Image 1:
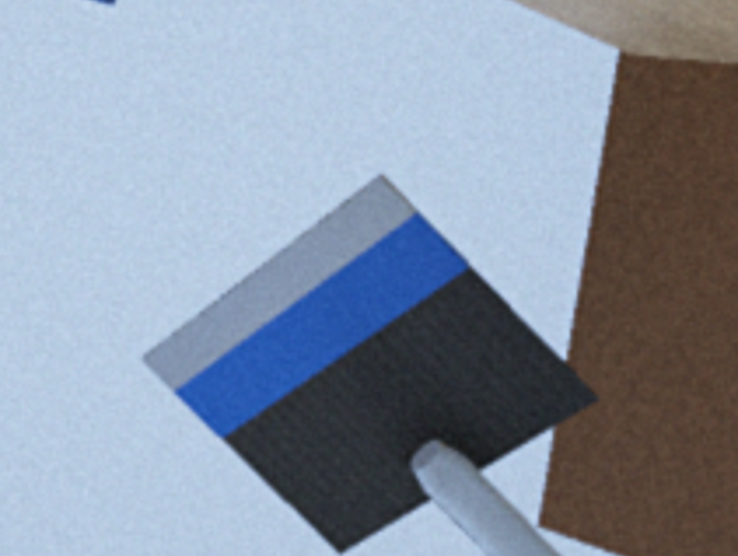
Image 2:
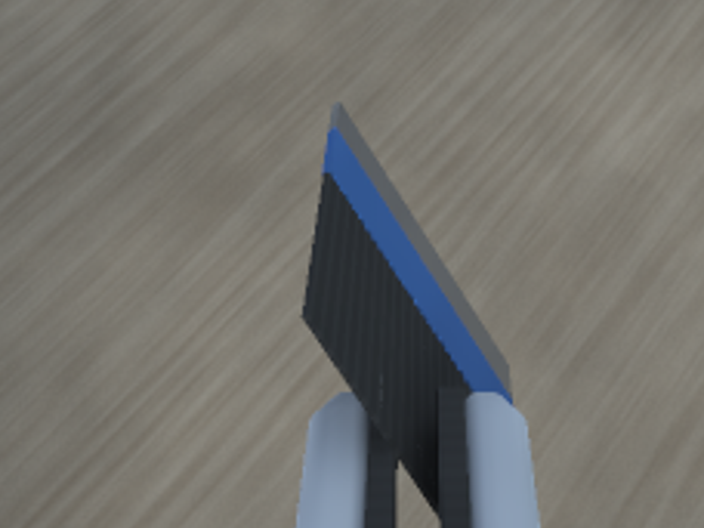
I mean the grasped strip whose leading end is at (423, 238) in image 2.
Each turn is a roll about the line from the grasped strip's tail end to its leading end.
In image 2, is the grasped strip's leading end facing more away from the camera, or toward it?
Away

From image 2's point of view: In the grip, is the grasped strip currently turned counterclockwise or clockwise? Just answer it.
Counterclockwise

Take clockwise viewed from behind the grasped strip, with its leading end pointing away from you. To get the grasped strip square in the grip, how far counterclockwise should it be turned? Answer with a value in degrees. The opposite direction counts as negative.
-30

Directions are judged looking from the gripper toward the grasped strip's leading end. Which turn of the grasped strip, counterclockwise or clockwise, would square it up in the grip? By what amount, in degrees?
30° clockwise

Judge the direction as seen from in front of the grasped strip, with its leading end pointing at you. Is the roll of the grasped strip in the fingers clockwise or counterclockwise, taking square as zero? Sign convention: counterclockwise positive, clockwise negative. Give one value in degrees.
-30
